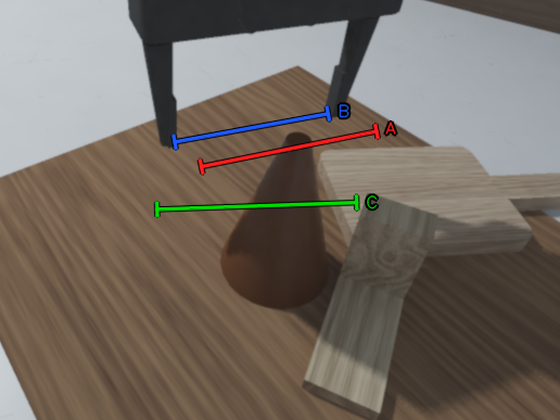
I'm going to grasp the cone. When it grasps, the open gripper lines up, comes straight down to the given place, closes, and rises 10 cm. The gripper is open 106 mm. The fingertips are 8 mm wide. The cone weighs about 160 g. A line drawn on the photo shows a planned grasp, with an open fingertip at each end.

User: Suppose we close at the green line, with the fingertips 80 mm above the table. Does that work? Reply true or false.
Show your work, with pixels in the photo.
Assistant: Open fingertips: [157, 209] and [356, 202]
Way in: clear.
Between the pads: nothing. They close 8 mm to the side of it.
Answer: false
